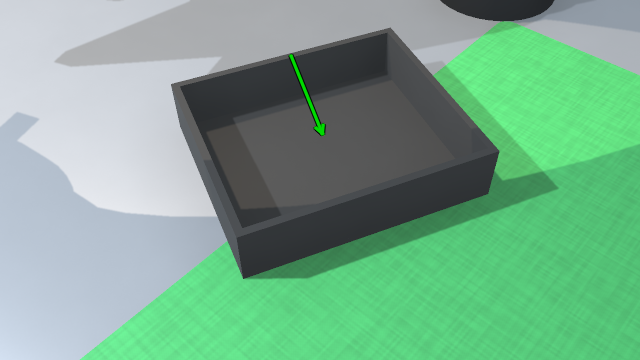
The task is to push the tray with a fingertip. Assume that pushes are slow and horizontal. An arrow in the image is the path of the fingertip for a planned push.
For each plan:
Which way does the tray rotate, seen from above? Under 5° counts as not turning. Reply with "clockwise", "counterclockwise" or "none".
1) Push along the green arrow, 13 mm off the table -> none
